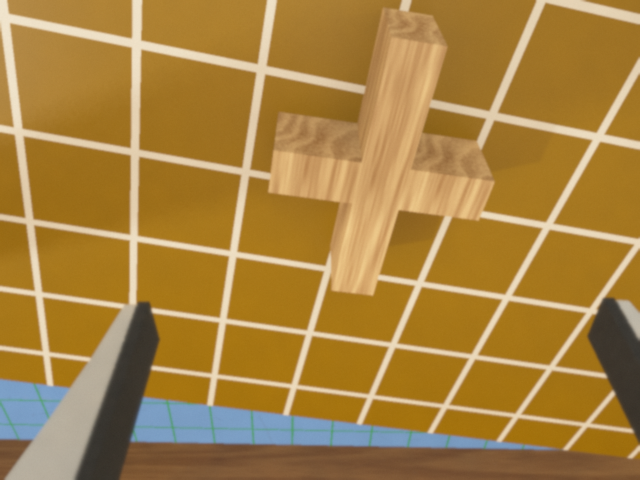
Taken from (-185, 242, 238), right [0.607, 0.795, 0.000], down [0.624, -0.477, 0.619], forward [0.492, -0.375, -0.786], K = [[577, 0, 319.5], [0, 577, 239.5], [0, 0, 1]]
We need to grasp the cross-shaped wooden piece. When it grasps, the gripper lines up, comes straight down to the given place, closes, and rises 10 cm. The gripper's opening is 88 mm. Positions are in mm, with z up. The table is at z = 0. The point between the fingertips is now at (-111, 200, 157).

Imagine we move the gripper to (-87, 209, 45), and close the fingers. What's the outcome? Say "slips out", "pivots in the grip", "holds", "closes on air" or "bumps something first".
closes on air

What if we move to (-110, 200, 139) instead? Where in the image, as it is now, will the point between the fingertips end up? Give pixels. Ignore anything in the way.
(370, 262)

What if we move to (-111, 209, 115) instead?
(391, 181)

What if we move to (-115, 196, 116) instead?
(341, 202)

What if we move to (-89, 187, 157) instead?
(384, 396)

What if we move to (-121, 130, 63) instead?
(182, 199)

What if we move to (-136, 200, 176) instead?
(292, 319)

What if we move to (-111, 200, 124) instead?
(364, 221)

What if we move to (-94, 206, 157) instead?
(444, 351)
